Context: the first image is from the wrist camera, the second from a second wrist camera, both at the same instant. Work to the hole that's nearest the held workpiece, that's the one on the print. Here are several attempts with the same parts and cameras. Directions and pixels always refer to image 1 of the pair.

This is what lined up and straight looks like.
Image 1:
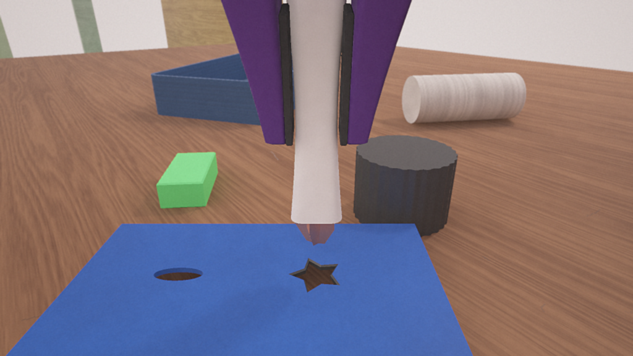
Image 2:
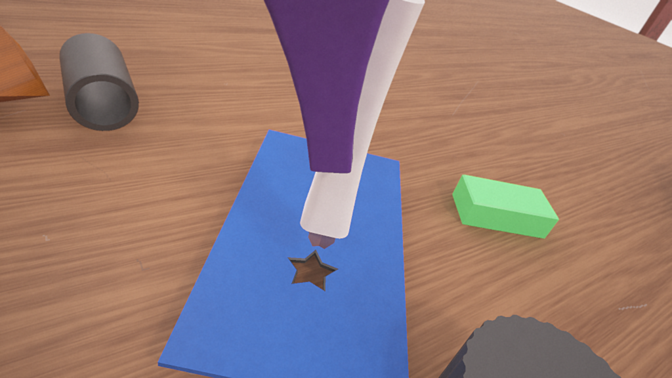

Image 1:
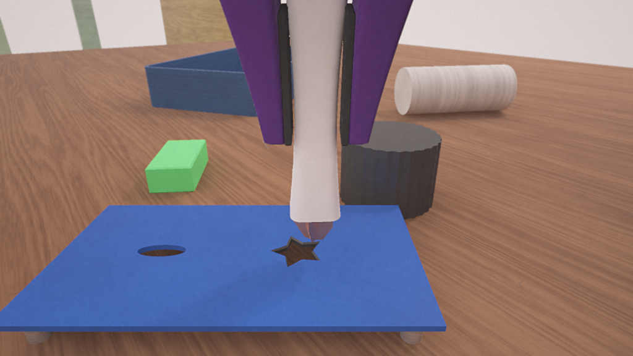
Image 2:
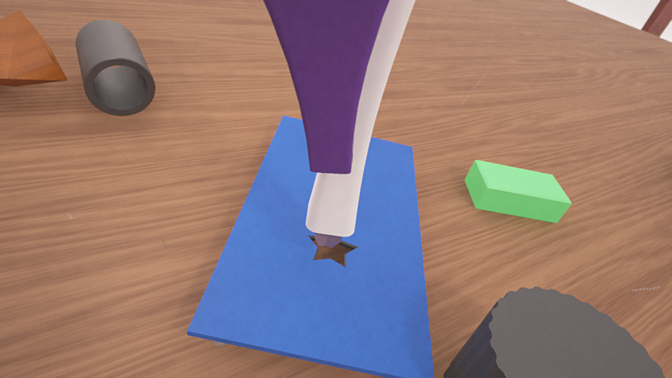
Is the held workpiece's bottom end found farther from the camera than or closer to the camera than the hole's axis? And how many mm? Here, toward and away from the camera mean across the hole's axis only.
closer, 2.7 mm
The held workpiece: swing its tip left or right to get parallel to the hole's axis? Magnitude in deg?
0°
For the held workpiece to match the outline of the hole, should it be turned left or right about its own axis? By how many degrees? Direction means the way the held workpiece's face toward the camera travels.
left, 4°
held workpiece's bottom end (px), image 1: [314, 236]
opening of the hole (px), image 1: [297, 250]
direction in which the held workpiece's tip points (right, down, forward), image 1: [-0.01, 0.89, 0.47]
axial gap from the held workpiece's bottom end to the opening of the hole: 6.2 mm

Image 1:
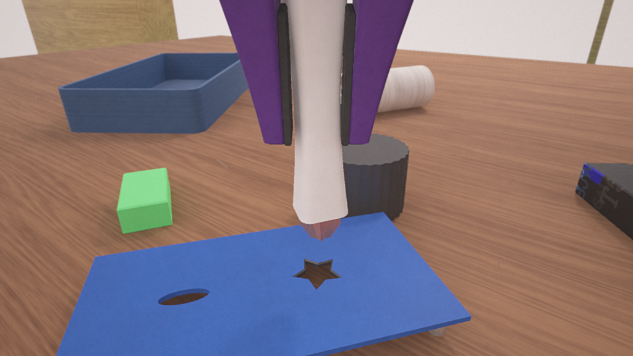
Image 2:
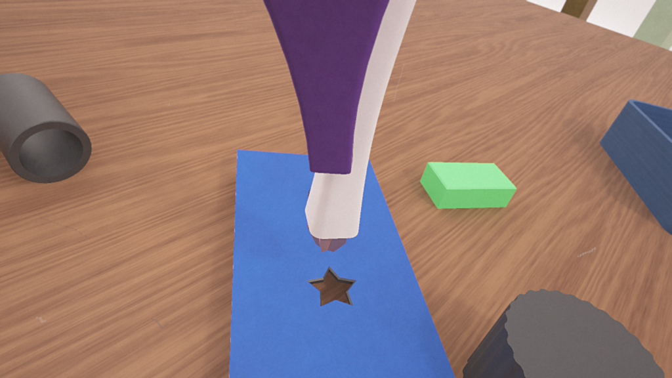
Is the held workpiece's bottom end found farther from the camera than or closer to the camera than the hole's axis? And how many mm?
closer, 4.9 mm
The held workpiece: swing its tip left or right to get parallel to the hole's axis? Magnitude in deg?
left, 1°
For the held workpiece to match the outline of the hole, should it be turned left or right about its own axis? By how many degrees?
left, 2°
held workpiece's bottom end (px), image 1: [320, 235]
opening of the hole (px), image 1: [317, 271]
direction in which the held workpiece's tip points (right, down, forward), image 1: [0.03, 0.88, 0.47]
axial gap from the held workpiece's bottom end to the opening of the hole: 15.9 mm
